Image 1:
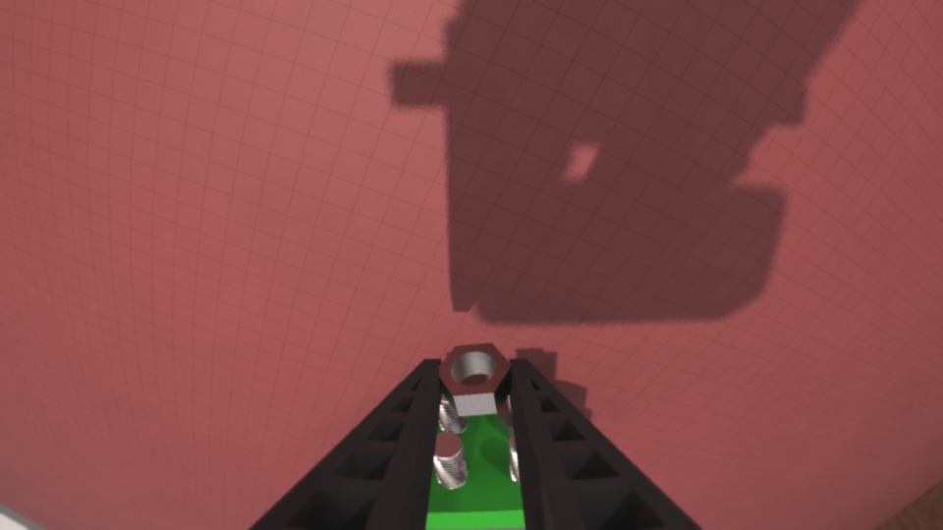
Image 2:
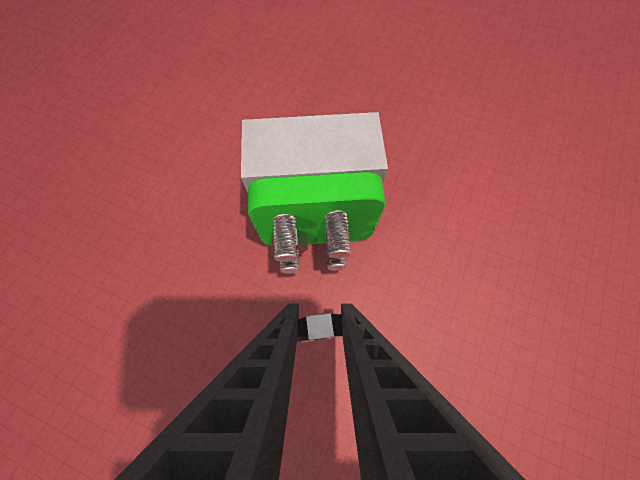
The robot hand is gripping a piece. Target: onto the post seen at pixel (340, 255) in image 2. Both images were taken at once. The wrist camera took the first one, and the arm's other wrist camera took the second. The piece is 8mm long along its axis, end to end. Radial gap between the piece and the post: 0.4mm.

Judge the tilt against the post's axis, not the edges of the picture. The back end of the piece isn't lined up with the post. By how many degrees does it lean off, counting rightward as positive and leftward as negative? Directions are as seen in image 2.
+4°
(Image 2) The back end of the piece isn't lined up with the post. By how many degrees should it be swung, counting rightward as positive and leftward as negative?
-4°
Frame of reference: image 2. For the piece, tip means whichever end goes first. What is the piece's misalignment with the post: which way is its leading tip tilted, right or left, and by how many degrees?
Left, 4 degrees
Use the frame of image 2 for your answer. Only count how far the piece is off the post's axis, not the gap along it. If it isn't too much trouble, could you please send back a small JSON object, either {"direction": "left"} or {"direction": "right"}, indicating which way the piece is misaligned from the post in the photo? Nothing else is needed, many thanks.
{"direction": "left"}
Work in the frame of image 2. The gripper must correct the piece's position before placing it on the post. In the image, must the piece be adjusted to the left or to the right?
To the right
